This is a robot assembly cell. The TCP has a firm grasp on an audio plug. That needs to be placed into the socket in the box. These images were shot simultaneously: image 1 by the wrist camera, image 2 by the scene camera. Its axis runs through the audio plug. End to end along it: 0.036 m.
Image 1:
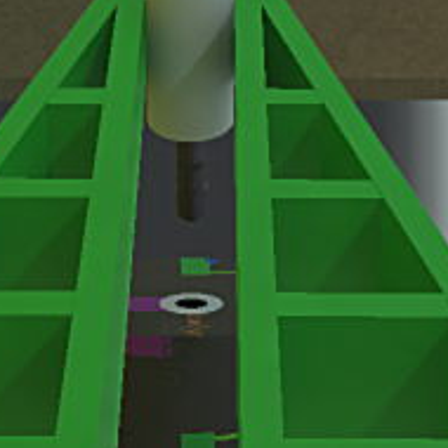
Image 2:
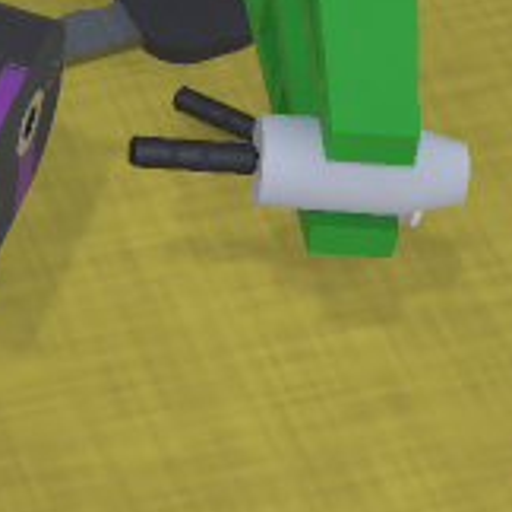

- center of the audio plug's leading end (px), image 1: (191,215)
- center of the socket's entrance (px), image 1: (191,303)
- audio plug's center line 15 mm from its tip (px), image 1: (190,111)
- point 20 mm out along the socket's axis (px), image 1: (191,147)
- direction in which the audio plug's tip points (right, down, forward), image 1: [0.01, 0.86, 0.51]
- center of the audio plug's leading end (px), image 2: (129,151)
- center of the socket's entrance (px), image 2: (29,123)
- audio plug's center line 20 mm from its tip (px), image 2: (311,163)
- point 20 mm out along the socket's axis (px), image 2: (202,177)
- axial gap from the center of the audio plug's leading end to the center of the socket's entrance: 11.5 mm
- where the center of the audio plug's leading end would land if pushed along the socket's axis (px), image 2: (31,120)
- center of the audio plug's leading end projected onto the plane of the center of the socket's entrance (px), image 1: (191,305)
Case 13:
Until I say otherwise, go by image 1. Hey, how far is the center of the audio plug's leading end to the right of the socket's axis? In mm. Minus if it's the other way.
0.0
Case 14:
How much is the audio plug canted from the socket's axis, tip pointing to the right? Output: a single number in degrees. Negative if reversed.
1
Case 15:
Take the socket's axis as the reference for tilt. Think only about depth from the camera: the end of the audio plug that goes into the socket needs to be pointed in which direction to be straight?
Toward the camera
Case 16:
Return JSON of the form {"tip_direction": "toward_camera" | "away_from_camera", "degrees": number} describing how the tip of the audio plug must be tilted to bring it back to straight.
{"tip_direction": "toward_camera", "degrees": 20}
